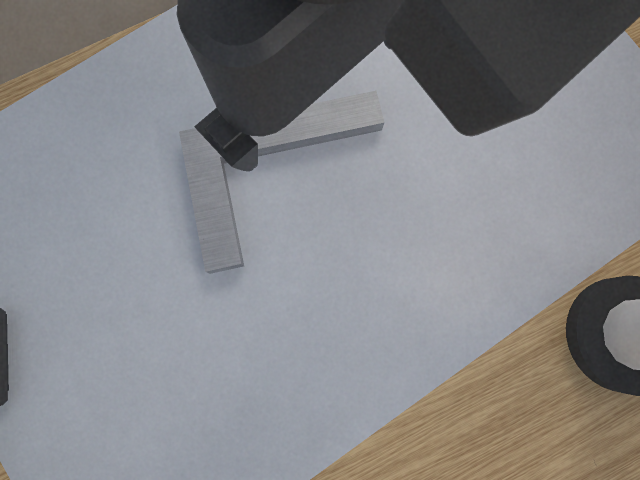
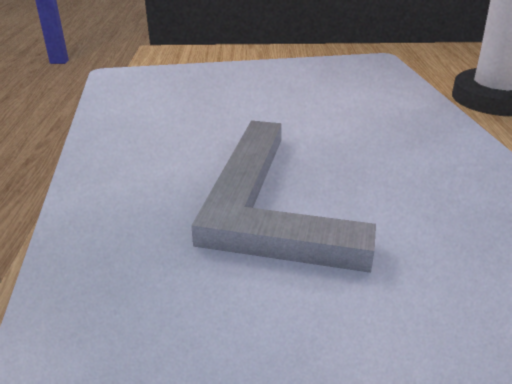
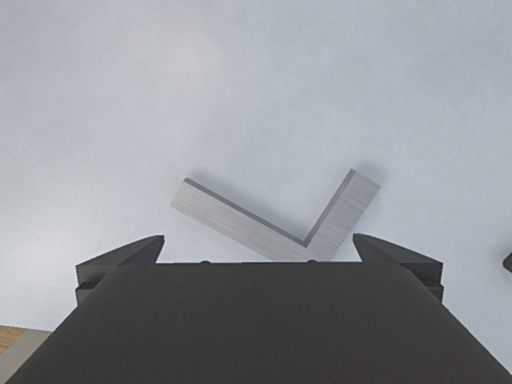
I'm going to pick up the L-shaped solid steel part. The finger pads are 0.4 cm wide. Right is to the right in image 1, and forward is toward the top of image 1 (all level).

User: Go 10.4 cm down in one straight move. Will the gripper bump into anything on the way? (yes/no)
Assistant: no
